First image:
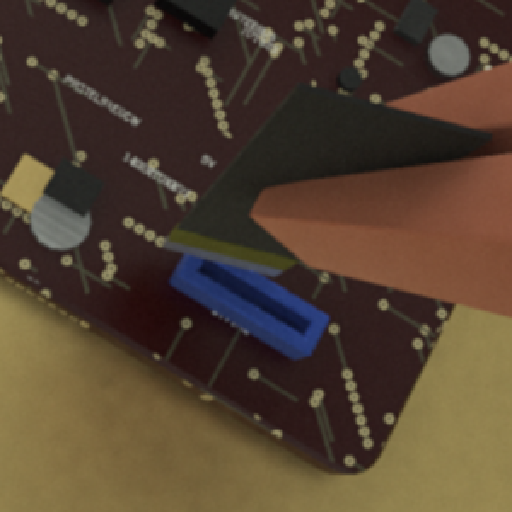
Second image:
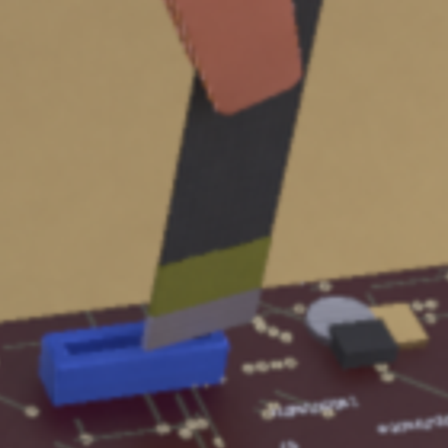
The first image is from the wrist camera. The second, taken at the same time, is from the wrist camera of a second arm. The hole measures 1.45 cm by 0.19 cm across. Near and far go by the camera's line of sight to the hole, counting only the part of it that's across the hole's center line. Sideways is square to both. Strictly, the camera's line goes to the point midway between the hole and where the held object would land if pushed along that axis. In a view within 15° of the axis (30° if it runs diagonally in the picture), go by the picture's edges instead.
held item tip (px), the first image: [219, 258]
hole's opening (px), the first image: [255, 296]
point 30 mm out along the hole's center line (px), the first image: [364, 242]
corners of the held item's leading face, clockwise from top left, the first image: [163, 240], [275, 270], [274, 276], [162, 247]
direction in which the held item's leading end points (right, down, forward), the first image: [-0.06, 0.16, 0.99]
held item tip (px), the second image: [198, 333]
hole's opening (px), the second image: [136, 338]
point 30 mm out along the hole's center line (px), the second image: [171, 85]
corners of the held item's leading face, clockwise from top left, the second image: [141, 347], [249, 315], [254, 320], [145, 351]
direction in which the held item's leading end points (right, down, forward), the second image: [-0.09, 0.76, 0.64]
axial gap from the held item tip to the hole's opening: 1 mm
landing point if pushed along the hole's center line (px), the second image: [197, 339]
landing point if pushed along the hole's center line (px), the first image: [217, 260]
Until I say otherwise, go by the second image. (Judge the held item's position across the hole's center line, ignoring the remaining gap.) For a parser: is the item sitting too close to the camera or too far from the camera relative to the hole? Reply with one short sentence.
It is too far from the camera.
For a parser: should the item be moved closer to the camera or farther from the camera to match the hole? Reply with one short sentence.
It should be moved closer to the camera.
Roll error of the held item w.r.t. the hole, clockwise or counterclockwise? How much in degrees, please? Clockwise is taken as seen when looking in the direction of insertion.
16° counterclockwise
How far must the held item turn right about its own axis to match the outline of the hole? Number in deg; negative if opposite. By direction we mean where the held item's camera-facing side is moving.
-16
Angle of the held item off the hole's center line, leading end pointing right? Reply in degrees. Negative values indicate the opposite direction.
-2
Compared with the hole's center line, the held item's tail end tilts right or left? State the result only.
right
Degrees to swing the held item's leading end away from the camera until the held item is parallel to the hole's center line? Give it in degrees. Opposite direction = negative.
5
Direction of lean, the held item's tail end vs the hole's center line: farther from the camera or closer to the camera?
farther
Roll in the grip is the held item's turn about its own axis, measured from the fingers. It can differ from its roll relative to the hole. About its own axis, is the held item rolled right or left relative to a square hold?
right
